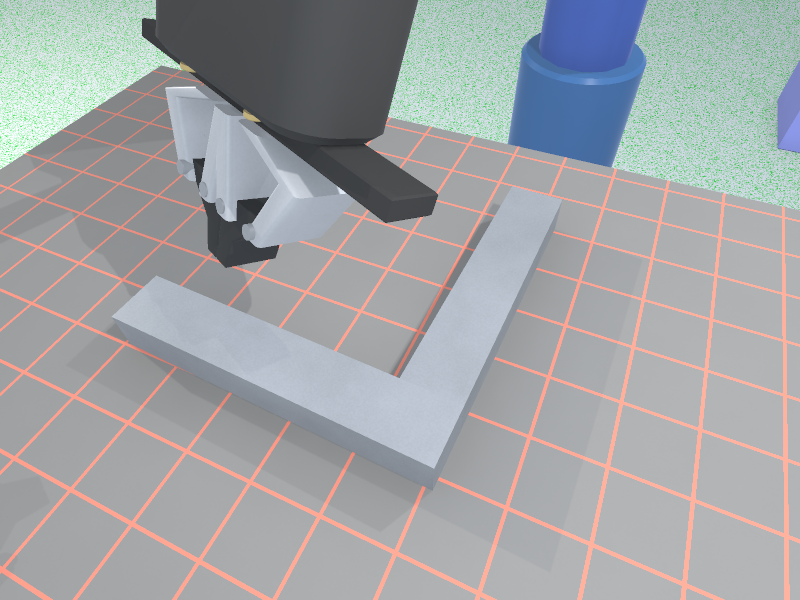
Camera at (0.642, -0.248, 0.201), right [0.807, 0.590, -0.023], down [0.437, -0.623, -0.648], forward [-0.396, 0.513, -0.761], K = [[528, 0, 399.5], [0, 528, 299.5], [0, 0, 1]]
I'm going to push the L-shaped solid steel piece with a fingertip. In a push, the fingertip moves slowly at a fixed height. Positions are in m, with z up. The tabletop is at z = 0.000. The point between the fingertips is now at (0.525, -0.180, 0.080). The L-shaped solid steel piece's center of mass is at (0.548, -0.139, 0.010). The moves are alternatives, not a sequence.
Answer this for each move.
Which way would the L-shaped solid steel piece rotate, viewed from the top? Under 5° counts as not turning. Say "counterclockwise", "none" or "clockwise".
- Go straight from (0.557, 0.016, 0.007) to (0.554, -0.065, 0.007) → none
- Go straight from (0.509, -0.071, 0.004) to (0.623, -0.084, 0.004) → clockwise
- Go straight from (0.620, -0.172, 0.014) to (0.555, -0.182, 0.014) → clockwise
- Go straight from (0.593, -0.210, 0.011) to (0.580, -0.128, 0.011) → counterclockwise
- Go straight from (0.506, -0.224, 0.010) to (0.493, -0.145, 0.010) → clockwise
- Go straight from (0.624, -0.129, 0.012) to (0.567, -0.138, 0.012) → none
